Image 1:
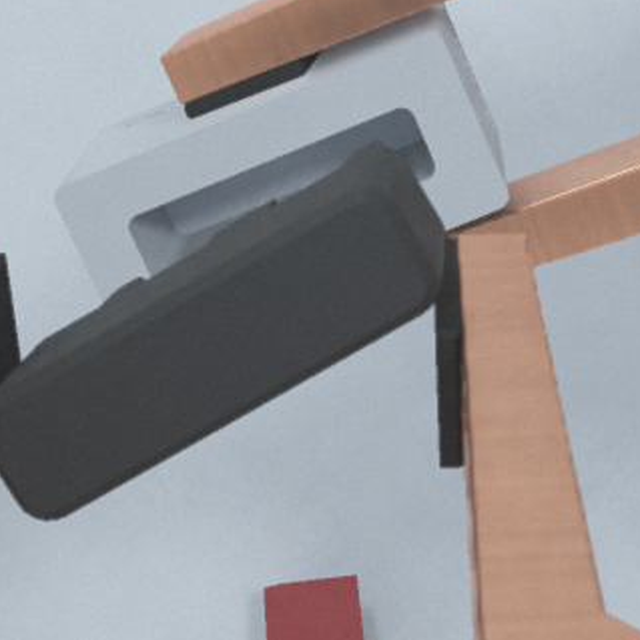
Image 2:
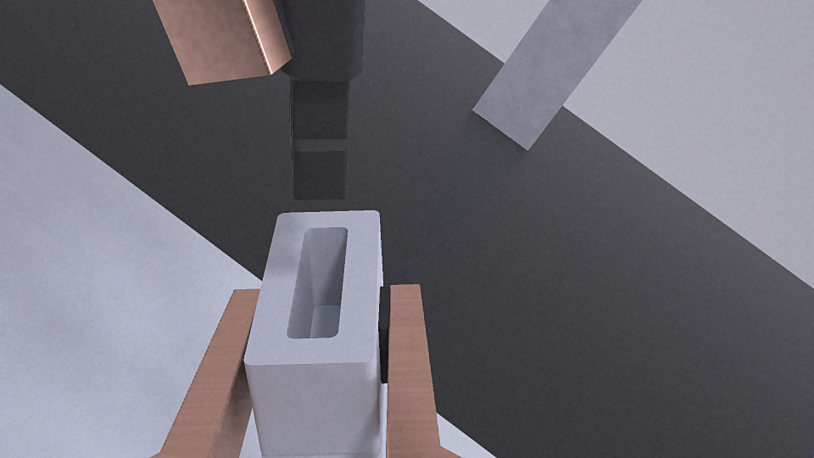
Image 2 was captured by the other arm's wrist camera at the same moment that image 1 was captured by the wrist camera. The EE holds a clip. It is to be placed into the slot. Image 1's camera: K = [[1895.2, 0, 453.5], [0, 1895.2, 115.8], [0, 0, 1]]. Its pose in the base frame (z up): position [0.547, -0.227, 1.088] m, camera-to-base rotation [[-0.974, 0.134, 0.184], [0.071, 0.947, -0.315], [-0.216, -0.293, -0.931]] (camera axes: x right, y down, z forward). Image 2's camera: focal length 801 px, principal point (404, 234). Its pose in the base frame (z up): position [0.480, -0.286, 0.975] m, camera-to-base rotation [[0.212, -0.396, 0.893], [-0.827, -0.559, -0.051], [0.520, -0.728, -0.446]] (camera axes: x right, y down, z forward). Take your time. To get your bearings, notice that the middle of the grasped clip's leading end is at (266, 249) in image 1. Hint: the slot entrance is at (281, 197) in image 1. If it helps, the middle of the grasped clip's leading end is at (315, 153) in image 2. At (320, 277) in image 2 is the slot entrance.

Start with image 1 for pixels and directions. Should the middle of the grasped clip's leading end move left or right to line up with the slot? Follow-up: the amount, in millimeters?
0 mm
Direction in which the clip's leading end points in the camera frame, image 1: [0.03, -0.14, 0.99]

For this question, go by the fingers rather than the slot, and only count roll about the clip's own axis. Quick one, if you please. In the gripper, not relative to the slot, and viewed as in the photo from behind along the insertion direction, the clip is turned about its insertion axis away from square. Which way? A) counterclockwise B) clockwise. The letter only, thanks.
A

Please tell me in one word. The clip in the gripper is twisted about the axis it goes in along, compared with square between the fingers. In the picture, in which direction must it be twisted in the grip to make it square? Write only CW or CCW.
CW

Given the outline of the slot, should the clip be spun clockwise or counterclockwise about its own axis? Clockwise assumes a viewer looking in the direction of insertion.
Clockwise

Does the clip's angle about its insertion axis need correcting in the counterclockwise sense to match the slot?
No.
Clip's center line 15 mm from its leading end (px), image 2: (315, 65)
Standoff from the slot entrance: 26 mm
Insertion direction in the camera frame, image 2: [0.03, 0.84, 0.55]
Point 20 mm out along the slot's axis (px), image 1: (266, 251)
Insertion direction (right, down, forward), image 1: [-0.01, -0.22, 0.97]

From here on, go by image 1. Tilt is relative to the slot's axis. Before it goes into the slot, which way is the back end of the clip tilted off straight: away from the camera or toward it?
The back end is tilted 4° toward the camera.
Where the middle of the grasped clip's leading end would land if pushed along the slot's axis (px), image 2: (328, 281)
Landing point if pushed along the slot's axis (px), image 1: (286, 179)
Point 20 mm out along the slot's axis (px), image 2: (309, 181)

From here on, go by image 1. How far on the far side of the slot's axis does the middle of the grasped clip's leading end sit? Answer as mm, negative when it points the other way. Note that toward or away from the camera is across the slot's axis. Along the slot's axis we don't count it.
-2

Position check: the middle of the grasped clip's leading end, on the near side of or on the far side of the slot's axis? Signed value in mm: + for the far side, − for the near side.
-2

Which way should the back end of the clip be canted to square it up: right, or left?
It should be canted right.

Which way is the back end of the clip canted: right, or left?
It's canted left.
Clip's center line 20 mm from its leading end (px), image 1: (238, 299)
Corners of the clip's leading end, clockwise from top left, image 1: (113, 291), (379, 136), (422, 208), (156, 360)

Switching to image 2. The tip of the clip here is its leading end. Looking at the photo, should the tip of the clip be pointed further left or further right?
It should be pointed further right.

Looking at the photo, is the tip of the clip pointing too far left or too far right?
It's pointing too far left.
